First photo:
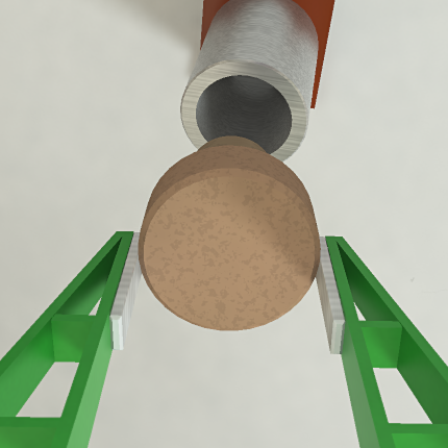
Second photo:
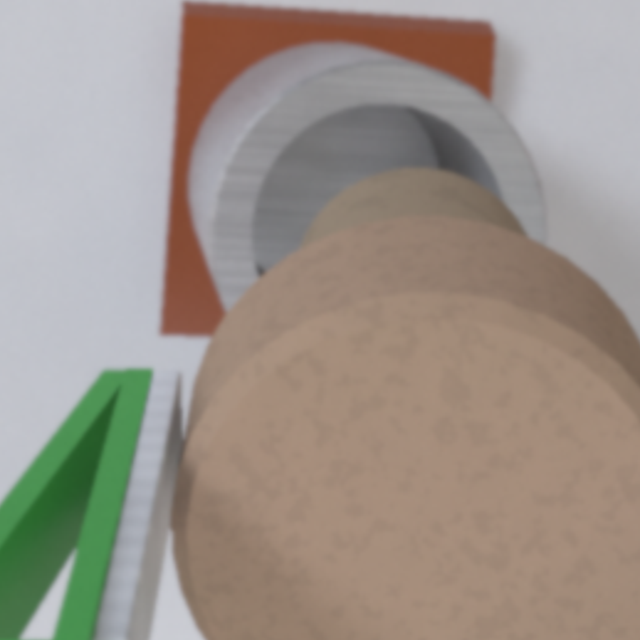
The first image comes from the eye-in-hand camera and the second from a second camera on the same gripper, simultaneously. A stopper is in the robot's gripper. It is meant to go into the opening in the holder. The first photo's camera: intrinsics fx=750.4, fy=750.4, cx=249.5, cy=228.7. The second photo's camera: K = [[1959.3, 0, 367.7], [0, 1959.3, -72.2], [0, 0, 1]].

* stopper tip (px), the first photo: (231,178)
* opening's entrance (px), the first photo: (243,118)
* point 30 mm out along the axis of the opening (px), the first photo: (222,199)
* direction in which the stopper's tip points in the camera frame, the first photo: [-0.01, -0.43, 0.91]
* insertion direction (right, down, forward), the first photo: [0.13, -0.64, 0.76]
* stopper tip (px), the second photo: (415,281)
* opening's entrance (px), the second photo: (380,232)
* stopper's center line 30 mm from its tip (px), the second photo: (427,498)
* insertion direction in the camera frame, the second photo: [-0.14, 0.02, 0.99]
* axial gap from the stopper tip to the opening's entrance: 23.2 mm
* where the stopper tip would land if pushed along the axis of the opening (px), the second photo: (372,237)
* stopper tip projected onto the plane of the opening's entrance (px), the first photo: (246,117)
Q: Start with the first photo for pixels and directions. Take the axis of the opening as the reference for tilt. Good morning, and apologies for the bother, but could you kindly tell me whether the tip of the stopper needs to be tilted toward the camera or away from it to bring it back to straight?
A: Toward
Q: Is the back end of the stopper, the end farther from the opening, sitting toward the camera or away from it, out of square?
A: Toward the camera
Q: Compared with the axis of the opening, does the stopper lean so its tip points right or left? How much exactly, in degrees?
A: left, 5°
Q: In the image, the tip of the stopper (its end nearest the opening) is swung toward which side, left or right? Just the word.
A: left
